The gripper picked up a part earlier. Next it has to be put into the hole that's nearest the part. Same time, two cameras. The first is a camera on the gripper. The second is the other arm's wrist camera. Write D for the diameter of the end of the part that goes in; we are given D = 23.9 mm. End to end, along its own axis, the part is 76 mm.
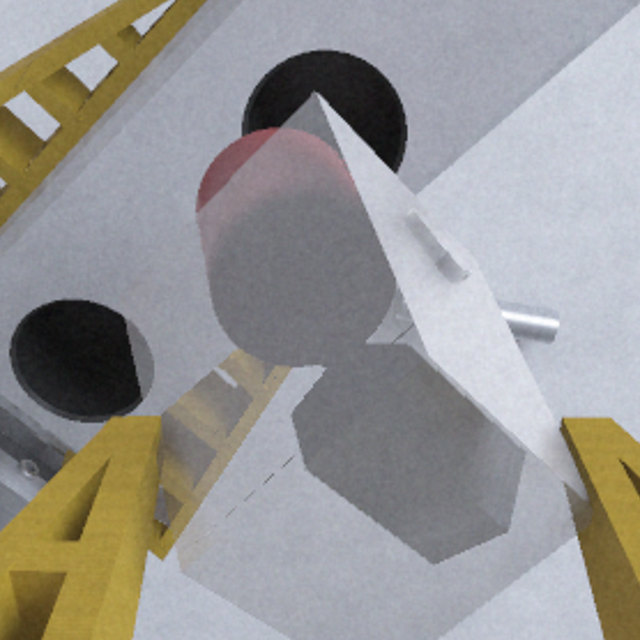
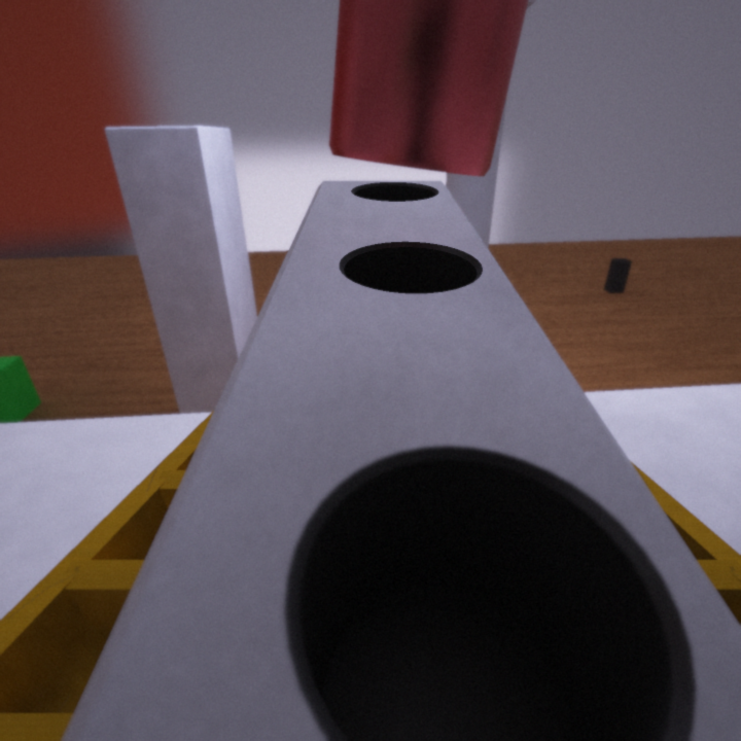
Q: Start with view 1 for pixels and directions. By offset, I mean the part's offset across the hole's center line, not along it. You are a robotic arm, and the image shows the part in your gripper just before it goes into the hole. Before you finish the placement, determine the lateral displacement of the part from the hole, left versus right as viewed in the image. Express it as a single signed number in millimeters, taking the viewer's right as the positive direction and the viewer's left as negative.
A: -7 mm
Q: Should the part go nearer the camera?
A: Yes
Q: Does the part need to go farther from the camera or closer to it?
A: Closer to the camera, by 5 mm.
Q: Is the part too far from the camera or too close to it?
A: Too far from the camera, by 5 mm.
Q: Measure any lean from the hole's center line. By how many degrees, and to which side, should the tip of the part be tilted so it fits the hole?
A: 10° to the right
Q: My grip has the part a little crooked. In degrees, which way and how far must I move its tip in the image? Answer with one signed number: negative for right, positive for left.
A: -10°
